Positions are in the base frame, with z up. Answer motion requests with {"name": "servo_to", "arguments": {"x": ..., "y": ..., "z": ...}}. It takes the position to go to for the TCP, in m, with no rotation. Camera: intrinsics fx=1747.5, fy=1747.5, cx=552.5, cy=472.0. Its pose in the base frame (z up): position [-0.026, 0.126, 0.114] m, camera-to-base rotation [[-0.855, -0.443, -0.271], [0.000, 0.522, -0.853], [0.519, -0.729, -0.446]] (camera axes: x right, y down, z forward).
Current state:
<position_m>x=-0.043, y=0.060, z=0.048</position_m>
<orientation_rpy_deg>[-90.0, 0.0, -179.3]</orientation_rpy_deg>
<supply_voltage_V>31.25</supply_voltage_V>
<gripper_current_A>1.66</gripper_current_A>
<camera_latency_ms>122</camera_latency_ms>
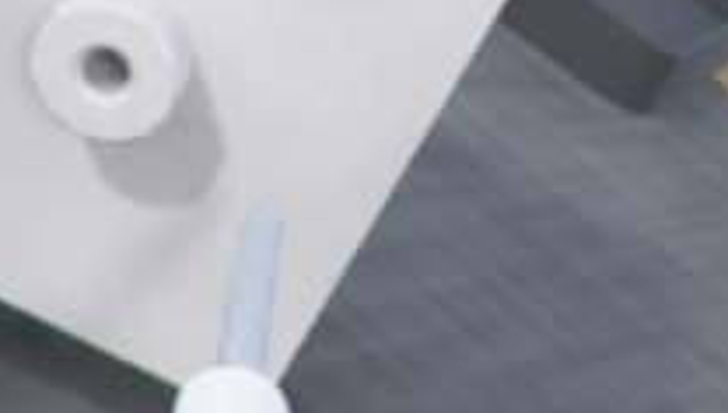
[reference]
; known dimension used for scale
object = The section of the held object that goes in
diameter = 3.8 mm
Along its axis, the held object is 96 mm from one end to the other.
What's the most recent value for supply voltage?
31.25 V
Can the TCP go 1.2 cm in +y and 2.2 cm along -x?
{"name": "servo_to", "arguments": {"x": -0.065, "y": 0.072, "z": 0.048}}
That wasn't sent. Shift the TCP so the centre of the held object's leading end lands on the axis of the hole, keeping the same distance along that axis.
{"name": "servo_to", "arguments": {"x": -0.026, "y": 0.060, "z": 0.049}}
